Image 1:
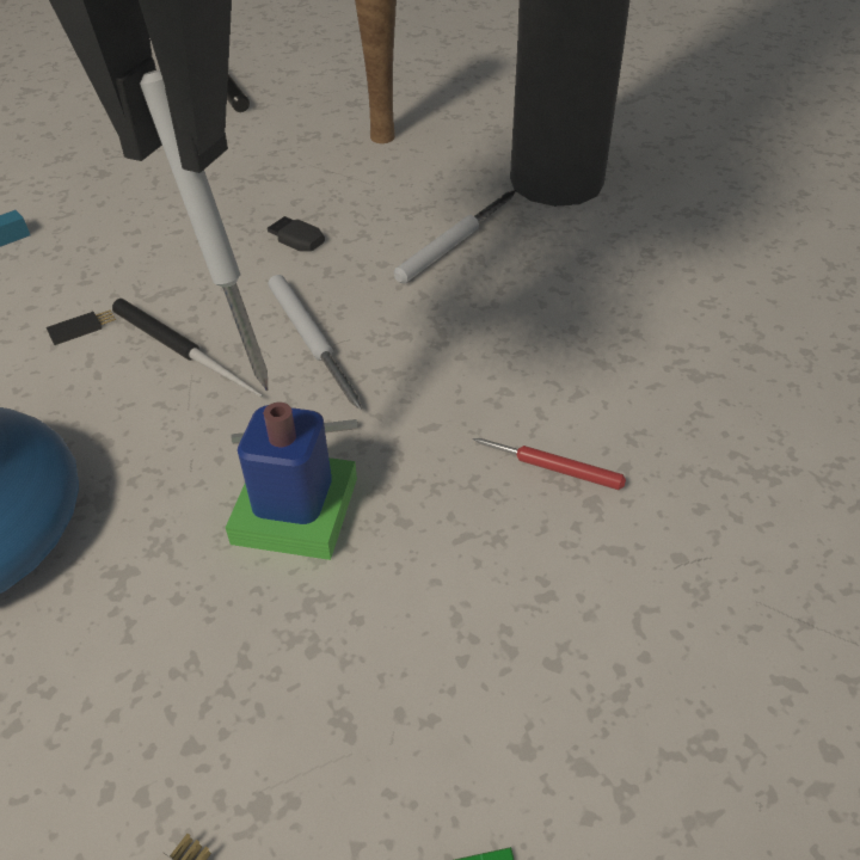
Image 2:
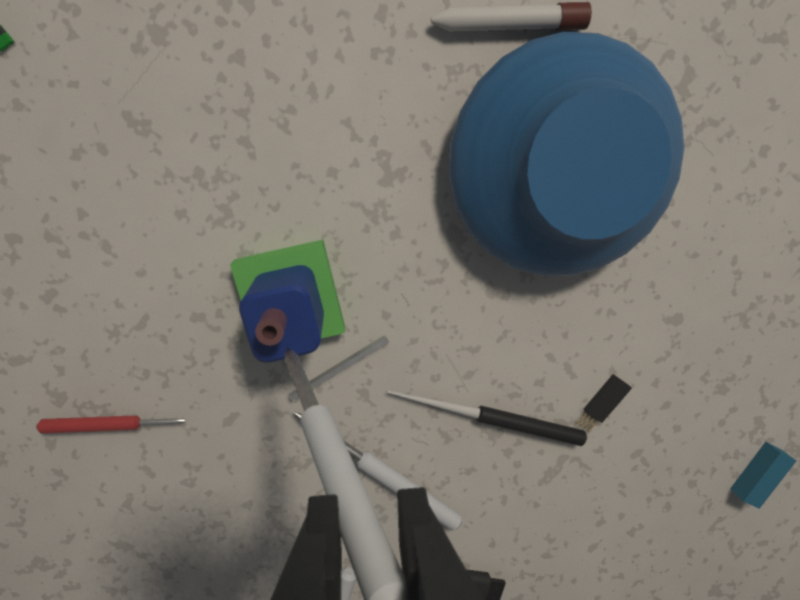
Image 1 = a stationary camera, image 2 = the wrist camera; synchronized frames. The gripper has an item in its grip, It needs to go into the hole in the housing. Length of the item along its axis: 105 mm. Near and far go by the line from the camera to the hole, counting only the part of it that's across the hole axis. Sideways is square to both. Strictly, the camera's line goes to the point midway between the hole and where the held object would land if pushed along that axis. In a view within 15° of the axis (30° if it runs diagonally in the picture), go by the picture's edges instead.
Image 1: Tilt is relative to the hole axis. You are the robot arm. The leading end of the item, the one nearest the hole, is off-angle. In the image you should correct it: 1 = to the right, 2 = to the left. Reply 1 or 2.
2
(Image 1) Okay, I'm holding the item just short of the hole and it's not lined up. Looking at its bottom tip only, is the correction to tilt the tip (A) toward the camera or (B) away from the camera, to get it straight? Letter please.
B
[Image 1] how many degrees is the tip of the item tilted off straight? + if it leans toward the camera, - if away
+16°
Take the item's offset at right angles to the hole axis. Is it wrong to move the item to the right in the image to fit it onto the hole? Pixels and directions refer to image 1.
No
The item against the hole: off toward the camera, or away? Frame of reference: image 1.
away
